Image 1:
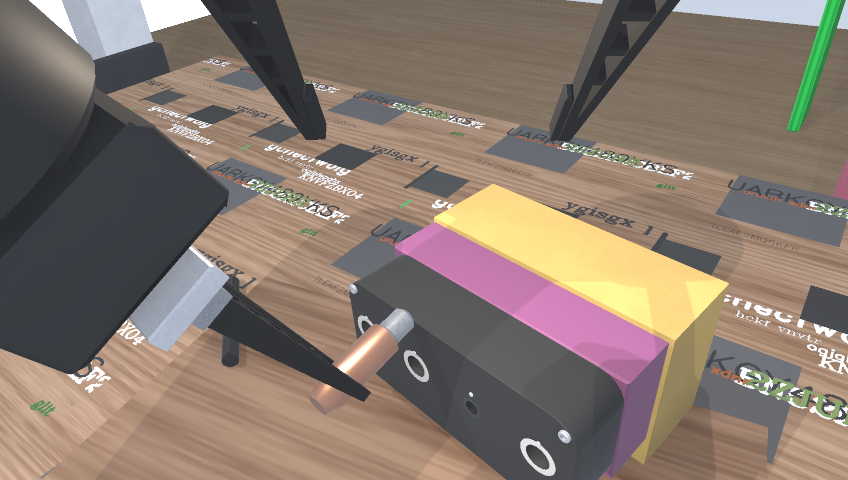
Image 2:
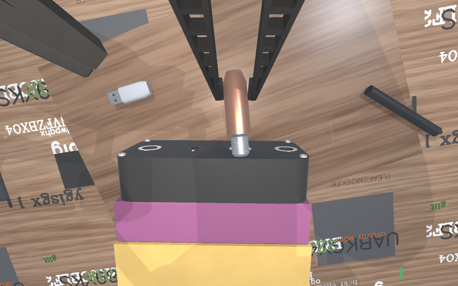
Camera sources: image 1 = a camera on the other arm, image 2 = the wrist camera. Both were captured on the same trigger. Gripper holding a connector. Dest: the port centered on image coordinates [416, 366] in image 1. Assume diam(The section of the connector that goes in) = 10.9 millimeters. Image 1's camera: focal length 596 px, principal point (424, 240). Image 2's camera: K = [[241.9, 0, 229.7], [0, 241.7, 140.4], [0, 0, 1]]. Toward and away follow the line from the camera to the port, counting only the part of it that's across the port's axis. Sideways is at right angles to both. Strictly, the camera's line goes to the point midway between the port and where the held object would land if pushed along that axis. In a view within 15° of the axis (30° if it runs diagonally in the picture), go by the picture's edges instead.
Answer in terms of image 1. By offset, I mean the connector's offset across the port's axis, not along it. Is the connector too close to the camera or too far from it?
Too close
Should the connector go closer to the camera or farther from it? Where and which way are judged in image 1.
Farther
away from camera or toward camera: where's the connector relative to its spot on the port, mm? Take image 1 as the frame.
toward camera, 26.2 mm
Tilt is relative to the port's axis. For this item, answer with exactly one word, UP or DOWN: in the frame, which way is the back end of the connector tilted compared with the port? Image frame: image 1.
DOWN
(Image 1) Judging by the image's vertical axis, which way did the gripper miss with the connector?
Up
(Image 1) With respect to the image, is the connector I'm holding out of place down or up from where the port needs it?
up
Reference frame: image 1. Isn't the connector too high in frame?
Yes
